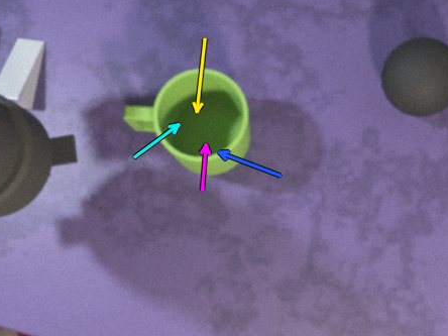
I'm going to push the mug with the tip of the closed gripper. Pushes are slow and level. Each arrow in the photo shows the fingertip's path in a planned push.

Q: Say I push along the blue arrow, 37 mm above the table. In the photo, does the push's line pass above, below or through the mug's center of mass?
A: Below it

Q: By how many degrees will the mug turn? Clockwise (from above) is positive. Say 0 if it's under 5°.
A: 26
